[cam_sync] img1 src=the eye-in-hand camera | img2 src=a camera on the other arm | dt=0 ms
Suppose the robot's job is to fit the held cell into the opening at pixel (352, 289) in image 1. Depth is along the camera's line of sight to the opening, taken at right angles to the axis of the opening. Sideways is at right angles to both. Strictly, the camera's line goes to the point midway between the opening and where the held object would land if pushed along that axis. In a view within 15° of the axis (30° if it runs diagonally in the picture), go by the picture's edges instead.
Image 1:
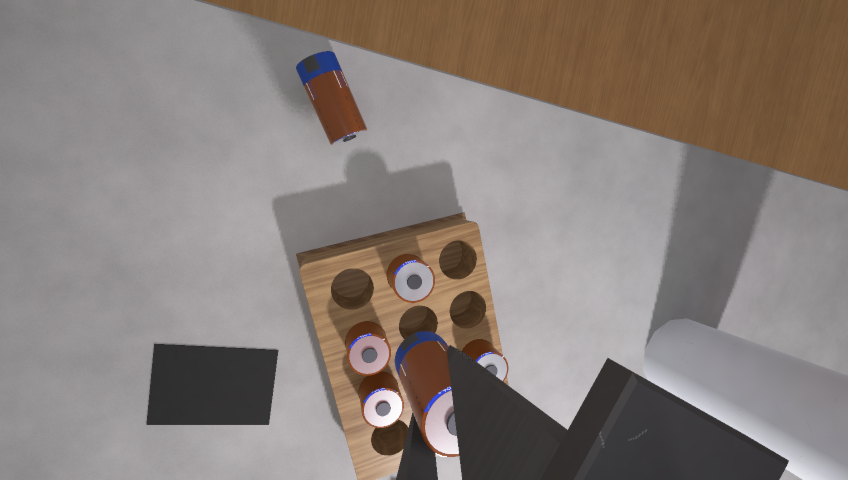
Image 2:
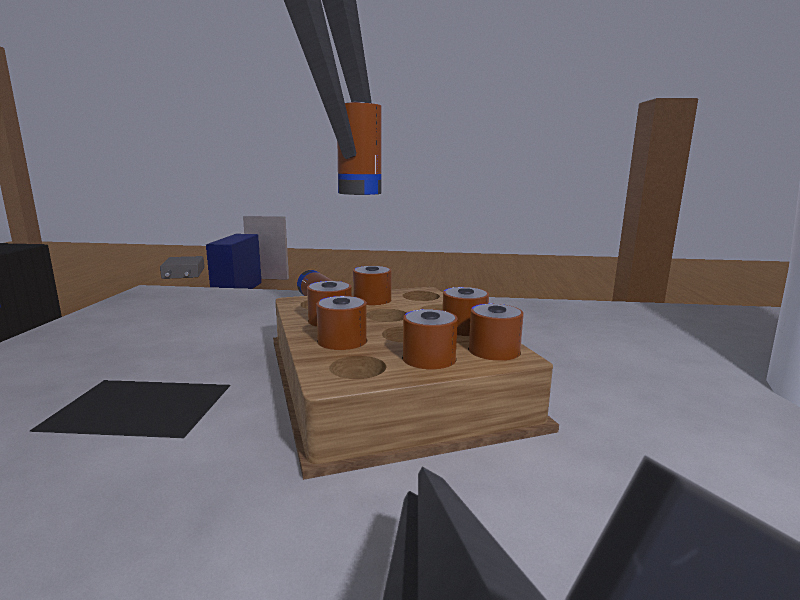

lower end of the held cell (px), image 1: x=422, y=358
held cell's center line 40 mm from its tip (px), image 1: x=449, y=405
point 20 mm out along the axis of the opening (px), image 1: x=354, y=297
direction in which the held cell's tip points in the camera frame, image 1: [-0.24, -0.12, 0.96]
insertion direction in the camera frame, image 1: [-0.24, -0.12, 0.96]
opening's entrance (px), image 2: x=320, y=303
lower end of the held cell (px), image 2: x=359, y=193
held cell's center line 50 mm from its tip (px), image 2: x=359, y=104
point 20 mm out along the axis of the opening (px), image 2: x=319, y=274
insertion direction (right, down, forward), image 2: [-0.01, 0.96, 0.28]
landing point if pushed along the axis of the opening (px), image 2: x=361, y=310
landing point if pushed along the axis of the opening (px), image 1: x=394, y=309
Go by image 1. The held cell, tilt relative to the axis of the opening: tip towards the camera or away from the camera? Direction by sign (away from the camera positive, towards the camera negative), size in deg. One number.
0.3
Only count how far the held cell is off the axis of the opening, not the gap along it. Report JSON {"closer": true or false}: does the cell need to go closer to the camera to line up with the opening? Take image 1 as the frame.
{"closer": true}
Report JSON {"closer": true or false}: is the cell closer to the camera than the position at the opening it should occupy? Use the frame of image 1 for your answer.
{"closer": false}
